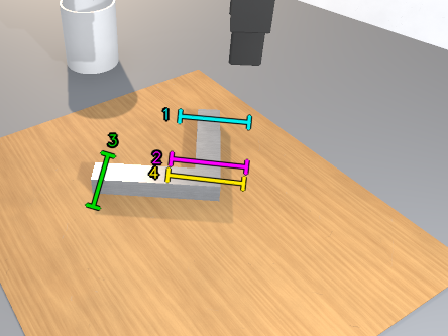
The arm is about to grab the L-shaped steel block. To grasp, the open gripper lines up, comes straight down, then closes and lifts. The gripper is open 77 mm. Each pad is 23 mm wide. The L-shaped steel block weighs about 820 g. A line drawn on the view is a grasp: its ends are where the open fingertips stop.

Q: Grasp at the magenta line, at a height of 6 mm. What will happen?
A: It's held firmly, and lifts cleanly.
